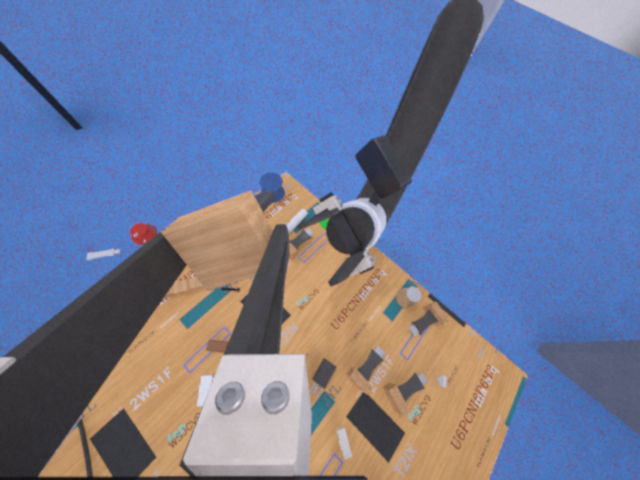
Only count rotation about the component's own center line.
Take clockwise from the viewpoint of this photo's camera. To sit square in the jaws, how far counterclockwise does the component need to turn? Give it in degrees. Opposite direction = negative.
-19.1
